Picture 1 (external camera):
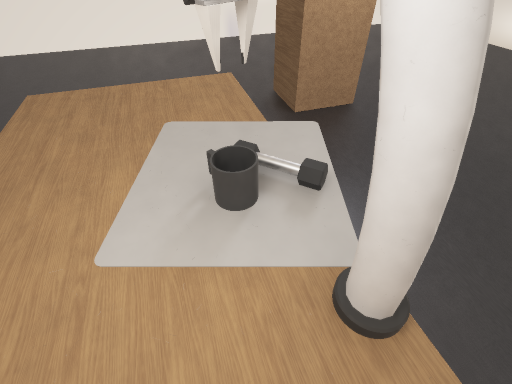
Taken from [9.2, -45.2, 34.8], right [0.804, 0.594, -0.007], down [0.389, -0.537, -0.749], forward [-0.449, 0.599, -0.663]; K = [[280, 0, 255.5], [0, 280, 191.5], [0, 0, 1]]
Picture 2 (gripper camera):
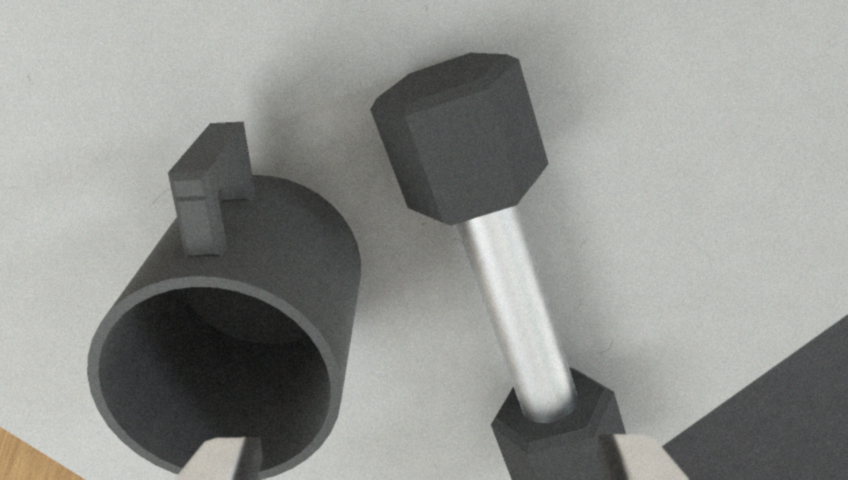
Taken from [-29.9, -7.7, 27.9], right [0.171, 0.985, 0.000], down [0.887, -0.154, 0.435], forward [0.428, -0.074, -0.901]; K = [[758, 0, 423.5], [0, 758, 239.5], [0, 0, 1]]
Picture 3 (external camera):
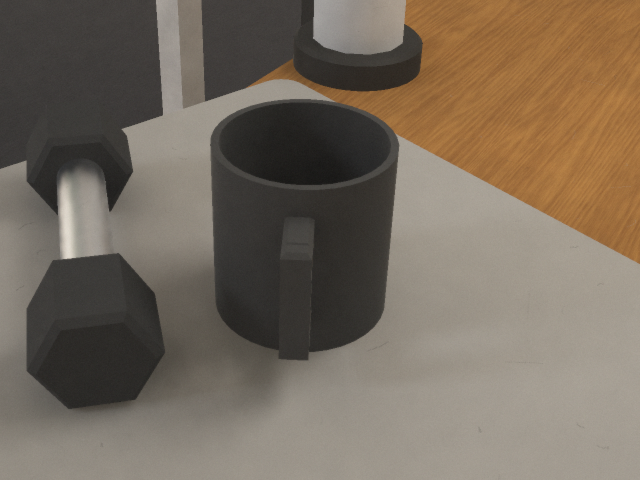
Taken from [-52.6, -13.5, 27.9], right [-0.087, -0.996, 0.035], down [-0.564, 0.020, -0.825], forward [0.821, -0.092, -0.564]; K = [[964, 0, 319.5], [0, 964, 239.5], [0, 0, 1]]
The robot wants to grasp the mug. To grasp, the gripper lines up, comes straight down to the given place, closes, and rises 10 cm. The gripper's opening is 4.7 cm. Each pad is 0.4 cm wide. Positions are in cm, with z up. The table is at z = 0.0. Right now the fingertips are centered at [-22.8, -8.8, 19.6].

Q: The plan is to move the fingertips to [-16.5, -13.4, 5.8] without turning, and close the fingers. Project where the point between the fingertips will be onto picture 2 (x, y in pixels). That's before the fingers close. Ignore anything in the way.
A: [325, 332]

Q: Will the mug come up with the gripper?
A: Yes.

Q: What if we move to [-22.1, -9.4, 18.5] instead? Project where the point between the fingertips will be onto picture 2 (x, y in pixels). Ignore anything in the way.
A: [398, 435]

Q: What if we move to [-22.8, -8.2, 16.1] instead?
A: [460, 309]
